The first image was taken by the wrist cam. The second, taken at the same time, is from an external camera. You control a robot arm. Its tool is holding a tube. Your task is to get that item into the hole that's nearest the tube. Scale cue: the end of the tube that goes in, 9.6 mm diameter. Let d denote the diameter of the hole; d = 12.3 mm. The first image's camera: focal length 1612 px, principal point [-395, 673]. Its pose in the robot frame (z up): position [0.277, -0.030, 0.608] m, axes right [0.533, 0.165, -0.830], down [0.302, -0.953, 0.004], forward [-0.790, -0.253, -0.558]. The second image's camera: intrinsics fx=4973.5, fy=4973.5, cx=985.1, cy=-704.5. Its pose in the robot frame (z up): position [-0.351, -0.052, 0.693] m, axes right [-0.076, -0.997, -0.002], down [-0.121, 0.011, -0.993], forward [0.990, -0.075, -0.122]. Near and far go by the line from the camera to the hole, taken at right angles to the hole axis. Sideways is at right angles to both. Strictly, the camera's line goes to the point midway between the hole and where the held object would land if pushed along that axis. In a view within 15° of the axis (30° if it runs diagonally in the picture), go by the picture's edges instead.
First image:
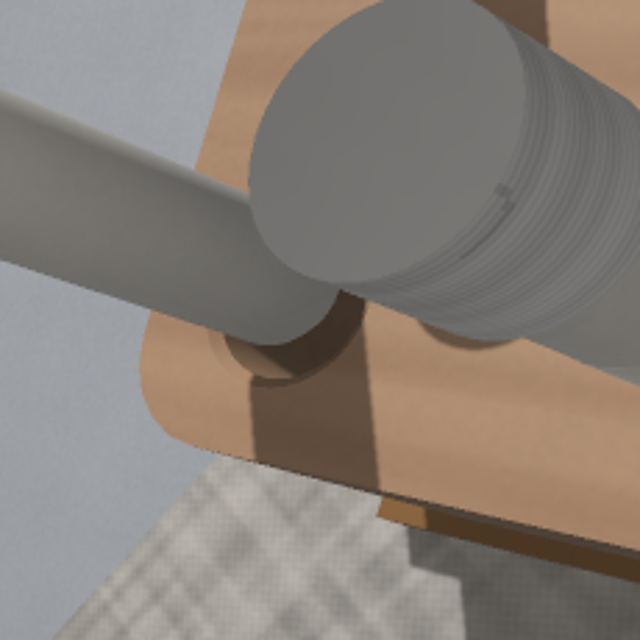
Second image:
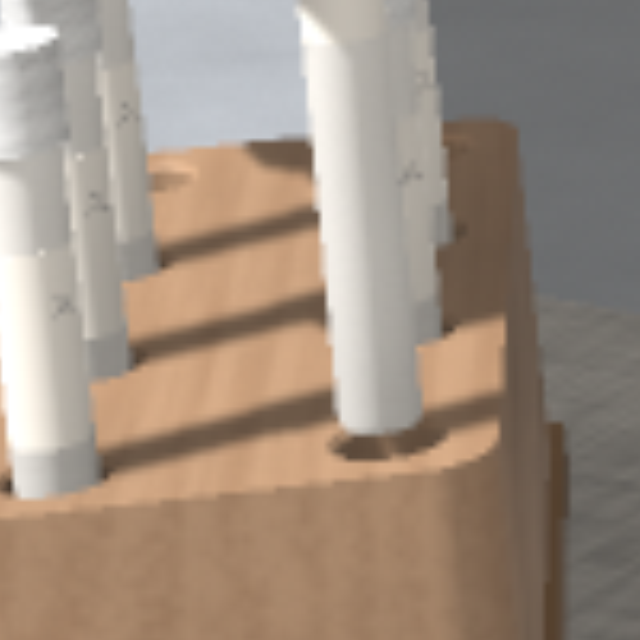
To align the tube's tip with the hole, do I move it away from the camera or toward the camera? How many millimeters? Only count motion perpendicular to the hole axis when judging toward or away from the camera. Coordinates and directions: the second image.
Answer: toward, 1 mm
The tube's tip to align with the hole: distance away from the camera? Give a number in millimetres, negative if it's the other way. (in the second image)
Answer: -1
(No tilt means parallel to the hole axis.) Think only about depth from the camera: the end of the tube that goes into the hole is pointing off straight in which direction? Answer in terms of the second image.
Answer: Toward the camera
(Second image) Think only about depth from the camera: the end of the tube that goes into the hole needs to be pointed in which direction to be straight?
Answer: Away from the camera
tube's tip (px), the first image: [286, 284]
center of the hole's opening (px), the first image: [286, 297]
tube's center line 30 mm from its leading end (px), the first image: [36, 190]
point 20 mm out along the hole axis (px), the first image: [123, 236]
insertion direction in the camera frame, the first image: [0.81, 0.08, 0.58]
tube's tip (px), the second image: [381, 422]
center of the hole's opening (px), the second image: [388, 438]
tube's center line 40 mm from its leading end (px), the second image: [348, 78]
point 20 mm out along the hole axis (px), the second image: [370, 268]
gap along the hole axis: 2 mm
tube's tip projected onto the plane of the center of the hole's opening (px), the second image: [382, 436]
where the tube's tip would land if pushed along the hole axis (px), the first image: [299, 289]
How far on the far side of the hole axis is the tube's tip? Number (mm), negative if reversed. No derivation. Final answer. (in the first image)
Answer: -1
